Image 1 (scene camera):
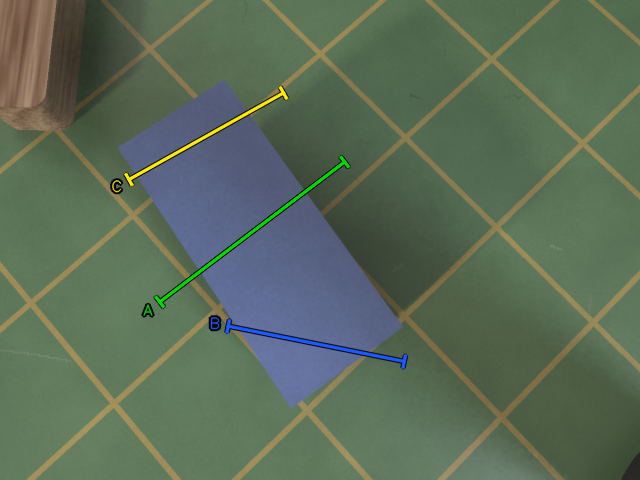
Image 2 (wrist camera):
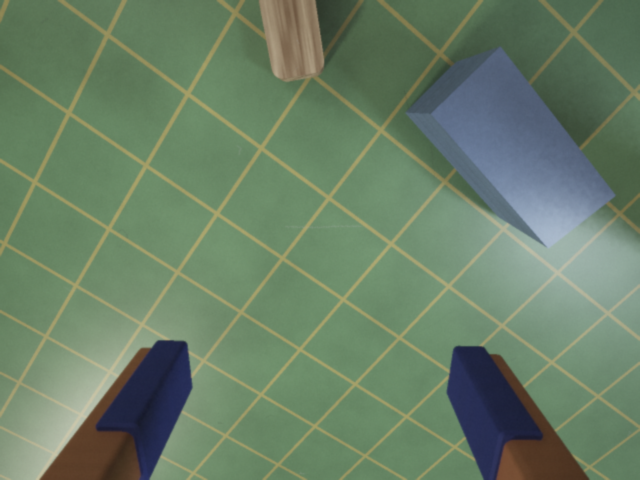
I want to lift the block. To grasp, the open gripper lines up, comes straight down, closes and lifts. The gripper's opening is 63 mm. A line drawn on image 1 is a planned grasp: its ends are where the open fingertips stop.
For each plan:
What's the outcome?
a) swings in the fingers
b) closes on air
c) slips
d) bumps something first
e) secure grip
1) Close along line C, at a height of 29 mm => e
